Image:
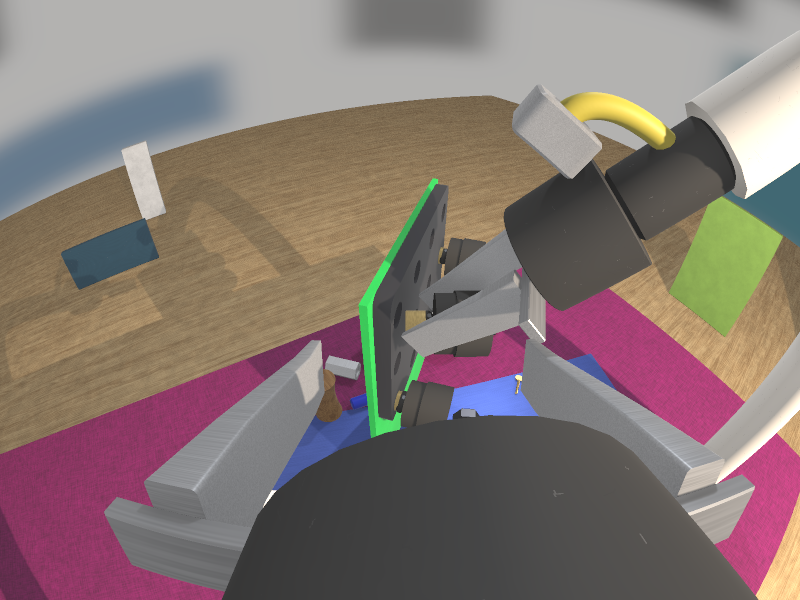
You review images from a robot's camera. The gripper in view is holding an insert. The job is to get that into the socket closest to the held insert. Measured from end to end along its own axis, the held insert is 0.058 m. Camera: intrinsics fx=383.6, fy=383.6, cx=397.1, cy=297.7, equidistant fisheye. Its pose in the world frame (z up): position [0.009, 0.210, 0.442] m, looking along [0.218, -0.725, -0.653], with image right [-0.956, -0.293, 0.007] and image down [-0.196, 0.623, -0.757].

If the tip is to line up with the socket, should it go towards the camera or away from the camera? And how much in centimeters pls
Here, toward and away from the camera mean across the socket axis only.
Hard to tell from this view: somewhere between 1.50 cm towards and 0.00 cm. A closer look or another angle would help.
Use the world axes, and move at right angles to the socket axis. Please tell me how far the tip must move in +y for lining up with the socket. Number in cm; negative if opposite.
-0.01
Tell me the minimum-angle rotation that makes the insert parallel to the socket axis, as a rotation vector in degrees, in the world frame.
[0, -1, -16]
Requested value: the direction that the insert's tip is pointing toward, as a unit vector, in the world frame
[0.96, 0.27, -0.02]
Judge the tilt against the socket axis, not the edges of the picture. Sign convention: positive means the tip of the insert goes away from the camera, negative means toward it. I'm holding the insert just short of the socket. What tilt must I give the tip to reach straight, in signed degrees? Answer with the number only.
10
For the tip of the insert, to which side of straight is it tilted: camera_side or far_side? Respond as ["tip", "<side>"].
["tip", "camera_side"]
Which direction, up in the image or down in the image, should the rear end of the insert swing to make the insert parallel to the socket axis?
down
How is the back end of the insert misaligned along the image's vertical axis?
Tilted up
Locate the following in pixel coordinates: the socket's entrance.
(398, 315)
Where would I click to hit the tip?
(405, 323)
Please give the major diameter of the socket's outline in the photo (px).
28 px
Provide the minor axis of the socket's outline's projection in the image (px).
6 px
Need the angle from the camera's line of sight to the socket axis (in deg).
78 deg
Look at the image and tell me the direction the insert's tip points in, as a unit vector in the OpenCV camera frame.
[-1.00, 0.00, 0.03]
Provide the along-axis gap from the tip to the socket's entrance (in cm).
0.55 cm
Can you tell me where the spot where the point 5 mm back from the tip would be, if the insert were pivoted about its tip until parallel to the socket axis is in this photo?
(412, 325)
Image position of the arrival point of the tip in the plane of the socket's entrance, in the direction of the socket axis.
(397, 321)
